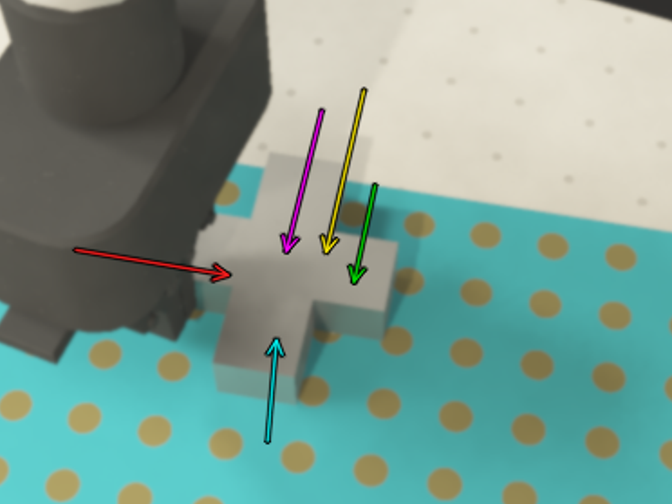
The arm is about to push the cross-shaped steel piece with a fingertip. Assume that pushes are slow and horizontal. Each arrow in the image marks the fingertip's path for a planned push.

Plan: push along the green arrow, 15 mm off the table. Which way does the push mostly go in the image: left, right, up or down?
down

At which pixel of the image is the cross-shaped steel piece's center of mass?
(282, 274)

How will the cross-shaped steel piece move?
It slides, and turns clockwise by about 25° (seen from above).
